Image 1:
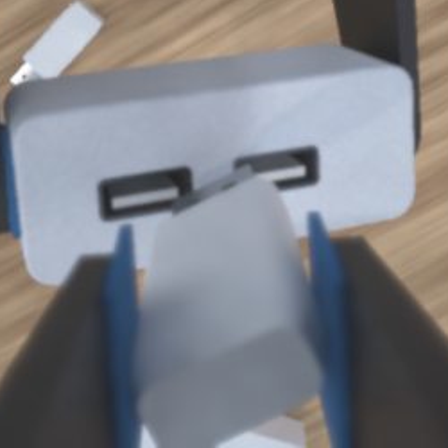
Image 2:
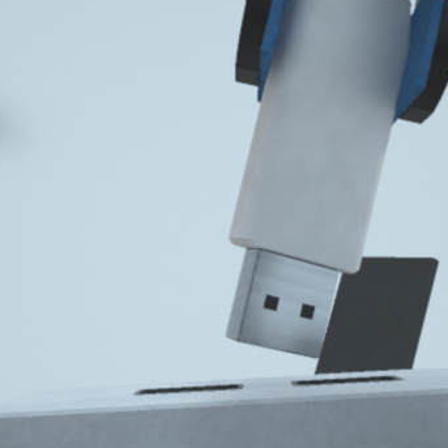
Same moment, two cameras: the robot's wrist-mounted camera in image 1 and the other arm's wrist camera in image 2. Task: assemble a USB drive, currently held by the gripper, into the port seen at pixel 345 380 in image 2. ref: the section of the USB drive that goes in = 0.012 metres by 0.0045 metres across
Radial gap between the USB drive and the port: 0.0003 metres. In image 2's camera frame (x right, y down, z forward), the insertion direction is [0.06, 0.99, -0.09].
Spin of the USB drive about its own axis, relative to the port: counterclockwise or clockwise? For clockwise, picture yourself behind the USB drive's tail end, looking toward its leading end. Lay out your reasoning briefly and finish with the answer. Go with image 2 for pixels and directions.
Across its leading end, its midline runs from [230, 339] to [311, 356]
Matched to the port, that would run from [227, 337] to [316, 359]
So it's rolled about 23° counterclockwise
=> Counterclockwise

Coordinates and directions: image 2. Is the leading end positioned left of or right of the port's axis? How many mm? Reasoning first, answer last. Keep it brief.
Leading end at [271, 348], port at [345, 380]
Gap along the axis ≈ 4.7 mm
Pushed straight in, it lands at [274, 384]
Its miss has a component of 71.6 px left
Scale that way ≈ 7.79 px/mm
Offset = 71.6 / 7.79 = 9.2 mm
=> Left, 9.2 mm

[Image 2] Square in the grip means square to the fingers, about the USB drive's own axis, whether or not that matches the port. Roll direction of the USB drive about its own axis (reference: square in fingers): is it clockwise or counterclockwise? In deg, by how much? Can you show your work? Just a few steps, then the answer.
Across its leading end, its midline runs from [230, 339] to [311, 356]
Square in the fingers, that would run from [227, 337] to [316, 359]
So it's rolled about 23° counterclockwise
=> Counterclockwise, 23°

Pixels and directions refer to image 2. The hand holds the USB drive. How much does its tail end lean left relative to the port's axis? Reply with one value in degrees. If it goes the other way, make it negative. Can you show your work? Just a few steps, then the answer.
Leading end at [271, 348]
30 mm back along its center line: [323, 127]
If it were straight, that would be at [258, 124]
The difference has a component of 65.5 px right
At about 7.52 px/mm, that's 65.5 / 7.52 = 8.7 mm
Its tail end leans asin(8.7 / 30) = 17° that way, so its leading end points left
=> -17

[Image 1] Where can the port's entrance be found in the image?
[146, 193]

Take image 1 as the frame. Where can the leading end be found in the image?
[217, 195]

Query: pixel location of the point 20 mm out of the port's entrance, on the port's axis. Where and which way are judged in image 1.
[184, 248]

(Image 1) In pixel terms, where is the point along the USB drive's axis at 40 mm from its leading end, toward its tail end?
[226, 338]

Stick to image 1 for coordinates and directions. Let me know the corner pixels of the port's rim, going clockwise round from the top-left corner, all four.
[101, 184], [187, 170], [189, 203], [104, 218]

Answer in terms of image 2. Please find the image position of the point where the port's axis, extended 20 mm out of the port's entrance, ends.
[334, 227]

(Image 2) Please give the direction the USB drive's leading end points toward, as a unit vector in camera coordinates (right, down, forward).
[-0.23, 0.97, -0.05]

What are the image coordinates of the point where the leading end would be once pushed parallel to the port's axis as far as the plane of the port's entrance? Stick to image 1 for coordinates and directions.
[207, 184]
